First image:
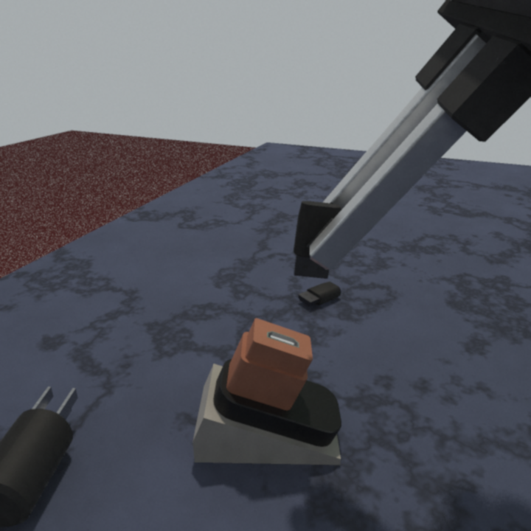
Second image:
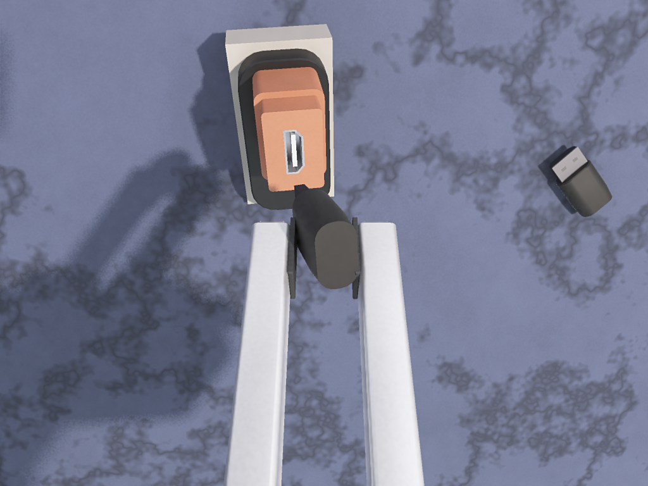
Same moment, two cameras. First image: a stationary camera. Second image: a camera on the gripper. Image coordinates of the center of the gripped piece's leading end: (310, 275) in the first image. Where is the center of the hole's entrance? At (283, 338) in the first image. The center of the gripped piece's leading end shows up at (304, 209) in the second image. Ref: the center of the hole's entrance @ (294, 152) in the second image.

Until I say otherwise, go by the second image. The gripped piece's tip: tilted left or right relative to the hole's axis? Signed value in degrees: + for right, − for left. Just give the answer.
-10
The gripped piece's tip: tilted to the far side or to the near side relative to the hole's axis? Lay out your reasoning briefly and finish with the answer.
Tip at (304, 209)
30 mm back along its center line: (337, 255)
If it were straight, that would be at (318, 289)
The difference has a component of 25.7 px to the near side
At about 3.45 px/mm, that's 25.7 / 3.45 = 7.4 mm
Its back end leans asin(7.4 / 30) = 14° that way, so its tip points to the far side
Answer: Far side
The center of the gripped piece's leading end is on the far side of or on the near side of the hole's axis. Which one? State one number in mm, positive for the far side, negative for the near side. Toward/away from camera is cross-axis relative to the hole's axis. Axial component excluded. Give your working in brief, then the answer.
The second image: tip at (304, 209), hole at (294, 152)
The first image: tip at (310, 275), hole at (283, 338)
Let g be the gap along the axis, d the offset away from the second image's camera, and s the offset to the right in the second image
s ≈ 0.1 mm
In the second image it looks 14.9 mm out along the axis: 0.49 g + 0.87 d = 14.9
In the first image it looks 28.3 mm out along the axis: 0.84 g + 0.2 d + 0.5 s = 28.3
Solving: g = 34.1 mm, d = -2.1 mm
Answer: -2.1
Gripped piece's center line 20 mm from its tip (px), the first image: (317, 229)
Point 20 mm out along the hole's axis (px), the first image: (300, 303)
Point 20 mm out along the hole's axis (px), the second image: (300, 186)
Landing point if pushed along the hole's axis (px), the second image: (294, 147)
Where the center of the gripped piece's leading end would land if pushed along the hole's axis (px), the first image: (279, 337)
